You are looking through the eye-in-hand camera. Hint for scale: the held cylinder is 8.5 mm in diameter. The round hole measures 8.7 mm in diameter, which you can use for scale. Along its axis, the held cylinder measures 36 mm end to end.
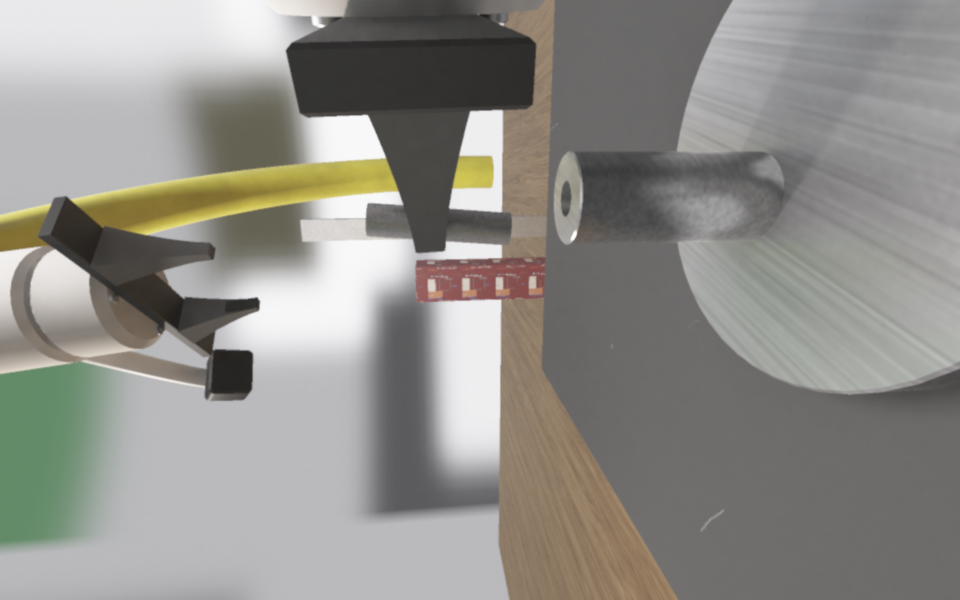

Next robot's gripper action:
Swing the held cylinder's tail end 5 deg down in the image, pivoting on its leading end. Move the held cylinder 7.3 mm up in the image and 6.0 mm toward the camera. Then slide it straight in.
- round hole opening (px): (565, 198)
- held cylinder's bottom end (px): (508, 229)
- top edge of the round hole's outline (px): (566, 180)
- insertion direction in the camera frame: [0.99, -0.03, 0.10]
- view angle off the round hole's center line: 73 deg
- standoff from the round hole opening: 13.2 mm
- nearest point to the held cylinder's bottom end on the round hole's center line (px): (513, 199)
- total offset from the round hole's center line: 9.5 mm
